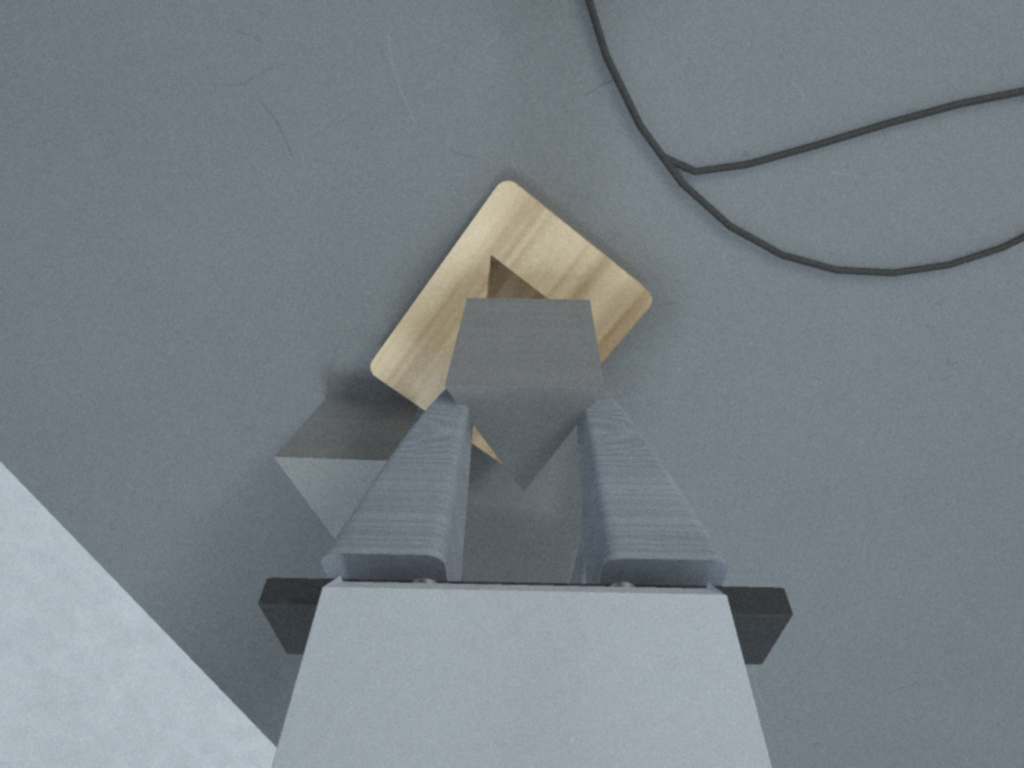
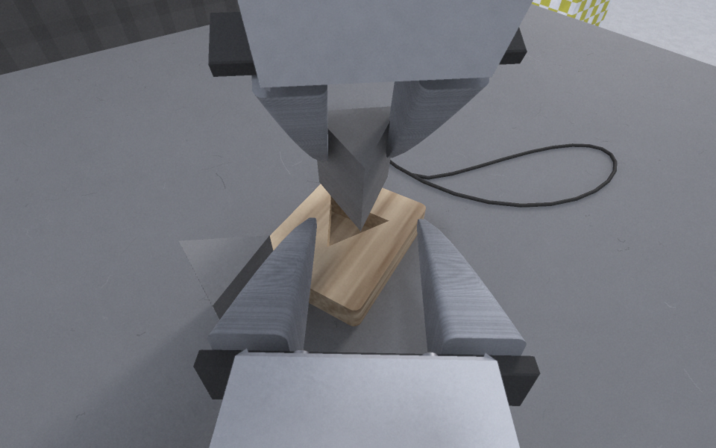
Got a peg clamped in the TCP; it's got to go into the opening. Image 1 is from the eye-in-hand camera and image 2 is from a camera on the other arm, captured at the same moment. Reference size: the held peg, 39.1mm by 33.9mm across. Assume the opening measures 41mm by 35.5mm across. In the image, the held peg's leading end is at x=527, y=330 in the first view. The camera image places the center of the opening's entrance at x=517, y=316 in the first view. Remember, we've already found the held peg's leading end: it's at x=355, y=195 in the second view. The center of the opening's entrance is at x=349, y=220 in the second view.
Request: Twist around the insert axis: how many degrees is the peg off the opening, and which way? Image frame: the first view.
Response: 37.1°, counterclockwise
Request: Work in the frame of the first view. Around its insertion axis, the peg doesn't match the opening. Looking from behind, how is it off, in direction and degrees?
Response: Counter-clockwise by 37.1°
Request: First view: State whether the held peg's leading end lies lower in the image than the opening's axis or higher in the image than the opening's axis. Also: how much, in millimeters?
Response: 0.1 mm lower
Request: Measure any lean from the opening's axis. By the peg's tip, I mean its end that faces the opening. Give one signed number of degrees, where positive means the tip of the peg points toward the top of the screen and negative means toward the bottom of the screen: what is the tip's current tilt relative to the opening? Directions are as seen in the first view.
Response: 12.3
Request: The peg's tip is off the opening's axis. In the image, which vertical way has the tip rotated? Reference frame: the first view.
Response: Up
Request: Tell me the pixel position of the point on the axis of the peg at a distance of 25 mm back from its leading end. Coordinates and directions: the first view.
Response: x=526, y=369
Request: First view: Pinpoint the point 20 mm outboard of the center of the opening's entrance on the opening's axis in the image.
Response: x=515, y=330
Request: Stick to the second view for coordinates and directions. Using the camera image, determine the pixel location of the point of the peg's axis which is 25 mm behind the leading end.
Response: x=356, y=167
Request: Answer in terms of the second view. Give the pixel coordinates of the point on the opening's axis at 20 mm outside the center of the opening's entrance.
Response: x=348, y=195
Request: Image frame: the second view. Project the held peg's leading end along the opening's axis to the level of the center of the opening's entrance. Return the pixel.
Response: x=355, y=219
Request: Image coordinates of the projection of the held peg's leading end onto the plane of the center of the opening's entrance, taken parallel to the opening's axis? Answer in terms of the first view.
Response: x=527, y=316
